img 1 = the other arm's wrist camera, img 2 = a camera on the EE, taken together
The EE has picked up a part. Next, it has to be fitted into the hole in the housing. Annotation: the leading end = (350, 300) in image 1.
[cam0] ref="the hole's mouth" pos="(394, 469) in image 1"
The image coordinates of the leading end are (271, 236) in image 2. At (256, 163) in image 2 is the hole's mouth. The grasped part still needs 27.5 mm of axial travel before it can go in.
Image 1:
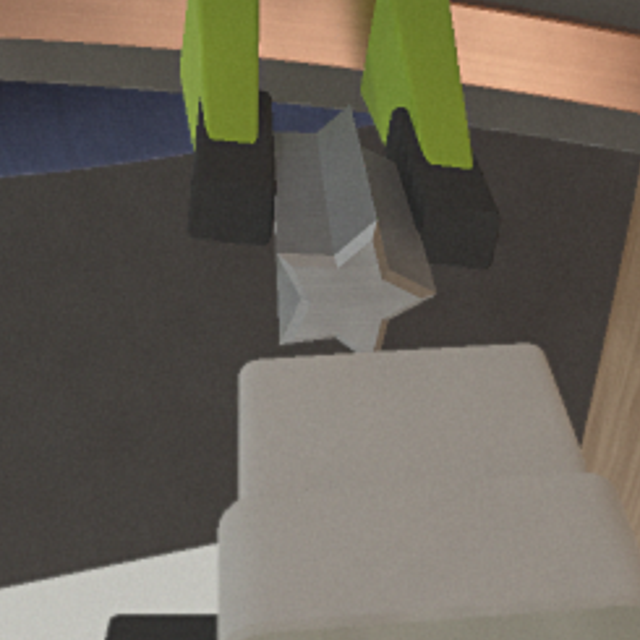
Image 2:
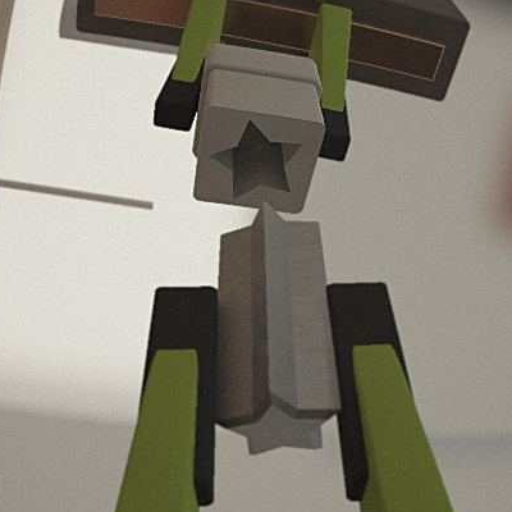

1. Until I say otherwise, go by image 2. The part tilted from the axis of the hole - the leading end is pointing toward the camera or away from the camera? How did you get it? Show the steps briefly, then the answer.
If it were straight, the part would be seen about 40° from end-on
It's seen about 42° from end-on
Its rear end leans 42 - 40 = 2° away from the camera, so its leading end points toward the camera
Answer: Toward
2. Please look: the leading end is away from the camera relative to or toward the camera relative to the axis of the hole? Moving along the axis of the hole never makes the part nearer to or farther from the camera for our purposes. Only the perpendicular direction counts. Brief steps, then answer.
Image 2: leading end at (271, 236), hole at (256, 163)
Image 1: leading end at (350, 300), hole at (394, 469)
Let g be the gap along the axis, d the offset away from image 2's camera, and s the offset to the right in image 2
s ≈ 2.2 mm
In image 2 it looks 13.5 mm out along the axis: 0.54 g + 0.84 d - 0.01 s = 13.5
In image 1 it looks 18.5 mm out along the axis: 0.61 g - 0.74 d + 0.27 s = 18.5
Solving: g = 27.5 mm, d = -1.6 mm
Answer: Toward
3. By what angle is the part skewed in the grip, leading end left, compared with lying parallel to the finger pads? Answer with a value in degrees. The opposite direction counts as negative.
-1
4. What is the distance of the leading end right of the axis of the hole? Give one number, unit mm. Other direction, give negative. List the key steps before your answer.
Leading end at (271, 236), hole at (256, 163)
Gap along the axis ≈ 27.5 mm
Pushed straight in, it lands at (266, 157)
Its miss has a component of 10.0 px right
Scale that way ≈ 4.55 px/mm
Offset = 10.0 / 4.55 = 2.2 mm
Answer: 2.2
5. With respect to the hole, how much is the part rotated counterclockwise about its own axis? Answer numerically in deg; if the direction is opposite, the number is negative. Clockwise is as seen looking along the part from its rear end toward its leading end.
1
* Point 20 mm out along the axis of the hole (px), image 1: (374, 351)
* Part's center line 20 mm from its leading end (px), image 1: (338, 225)
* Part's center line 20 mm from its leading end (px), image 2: (274, 319)
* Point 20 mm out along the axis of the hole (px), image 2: (258, 218)
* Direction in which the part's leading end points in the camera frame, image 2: [-0.02, -0.67, 0.74]
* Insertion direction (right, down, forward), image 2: [-0.02, -0.64, 0.76]
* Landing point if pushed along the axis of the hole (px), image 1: (373, 453)
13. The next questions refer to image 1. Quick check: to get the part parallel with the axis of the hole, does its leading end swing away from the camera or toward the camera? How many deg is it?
2 degrees away
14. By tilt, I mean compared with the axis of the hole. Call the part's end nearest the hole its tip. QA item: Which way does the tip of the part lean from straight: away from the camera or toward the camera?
The tip leans 2° toward the camera.
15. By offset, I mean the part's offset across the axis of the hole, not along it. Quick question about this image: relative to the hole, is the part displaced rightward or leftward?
It's displaced leftward.
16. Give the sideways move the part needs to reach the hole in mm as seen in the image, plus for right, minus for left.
+1.6 mm
